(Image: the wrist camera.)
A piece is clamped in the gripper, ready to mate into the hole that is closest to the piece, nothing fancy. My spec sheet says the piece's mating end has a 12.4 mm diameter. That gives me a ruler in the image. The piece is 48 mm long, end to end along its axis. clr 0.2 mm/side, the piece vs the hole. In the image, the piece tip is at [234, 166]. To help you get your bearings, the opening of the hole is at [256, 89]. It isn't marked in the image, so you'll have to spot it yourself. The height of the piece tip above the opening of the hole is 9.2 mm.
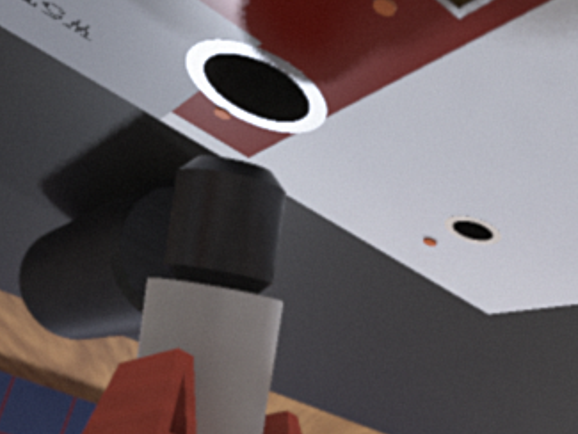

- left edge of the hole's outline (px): [203, 64]
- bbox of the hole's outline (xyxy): [202, 52, 310, 122]
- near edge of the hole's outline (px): [266, 61]
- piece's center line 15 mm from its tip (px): [215, 299]
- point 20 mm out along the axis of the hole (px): [198, 250]
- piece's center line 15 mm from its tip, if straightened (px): [190, 288]
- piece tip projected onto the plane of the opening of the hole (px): [260, 94]
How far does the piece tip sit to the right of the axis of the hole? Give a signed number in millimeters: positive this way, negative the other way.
0.6
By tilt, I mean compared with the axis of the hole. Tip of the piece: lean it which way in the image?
Right
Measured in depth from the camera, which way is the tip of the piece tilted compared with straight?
Toward the camera
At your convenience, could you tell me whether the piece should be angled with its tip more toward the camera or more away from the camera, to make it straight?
Away
